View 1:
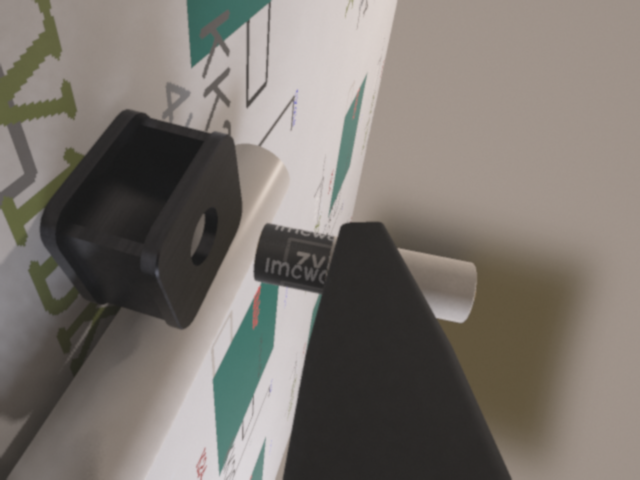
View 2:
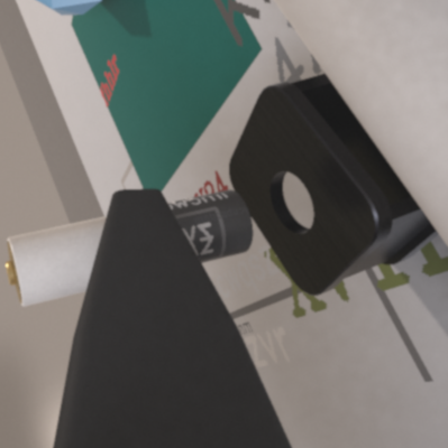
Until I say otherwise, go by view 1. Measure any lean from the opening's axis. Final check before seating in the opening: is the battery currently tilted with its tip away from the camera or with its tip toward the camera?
It is tilted with its tip 4° toward the camera.
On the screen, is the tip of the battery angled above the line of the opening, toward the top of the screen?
No
